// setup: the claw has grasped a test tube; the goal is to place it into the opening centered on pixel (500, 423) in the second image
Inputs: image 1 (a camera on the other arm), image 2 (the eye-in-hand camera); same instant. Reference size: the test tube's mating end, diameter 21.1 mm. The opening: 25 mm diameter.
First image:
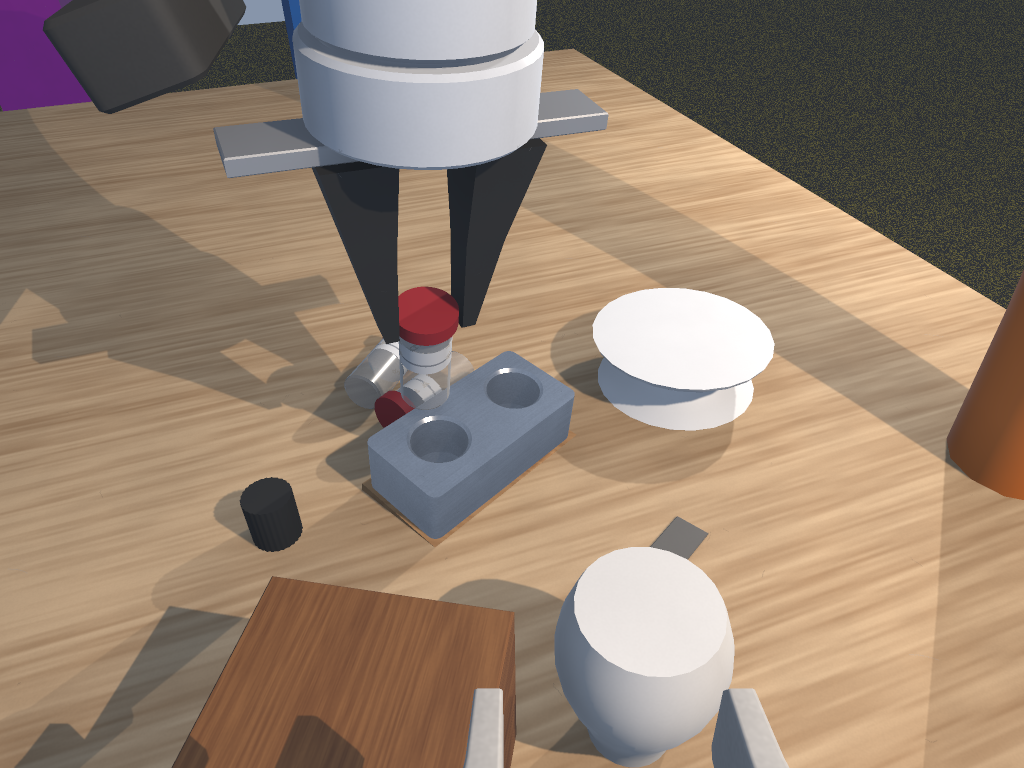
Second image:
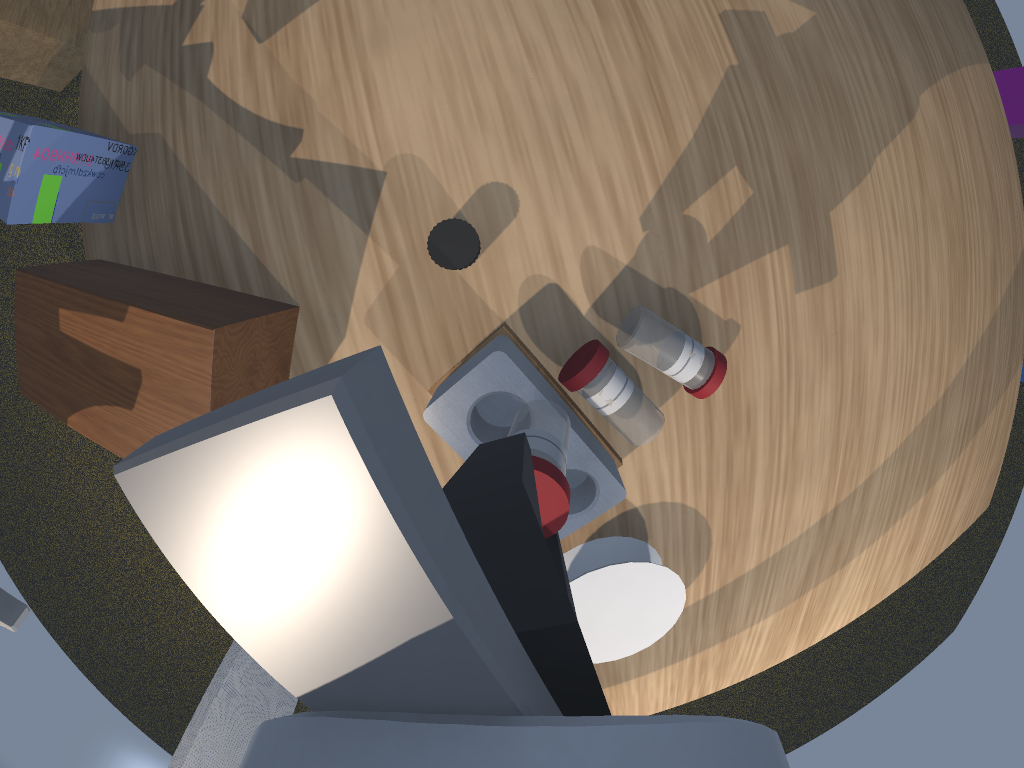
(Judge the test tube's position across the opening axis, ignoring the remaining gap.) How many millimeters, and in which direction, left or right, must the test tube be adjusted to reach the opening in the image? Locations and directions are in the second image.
16.4 mm, left
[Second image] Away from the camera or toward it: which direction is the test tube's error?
Toward the camera.
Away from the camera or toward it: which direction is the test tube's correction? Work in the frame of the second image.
Away from the camera.
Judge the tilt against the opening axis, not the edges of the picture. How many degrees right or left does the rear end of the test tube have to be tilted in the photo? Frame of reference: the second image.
9° right.
